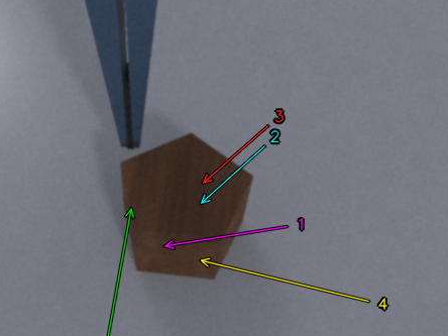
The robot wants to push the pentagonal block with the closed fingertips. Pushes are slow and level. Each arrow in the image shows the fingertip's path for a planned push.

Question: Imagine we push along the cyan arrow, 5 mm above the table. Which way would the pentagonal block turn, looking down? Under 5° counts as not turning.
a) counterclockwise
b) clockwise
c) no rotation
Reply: c
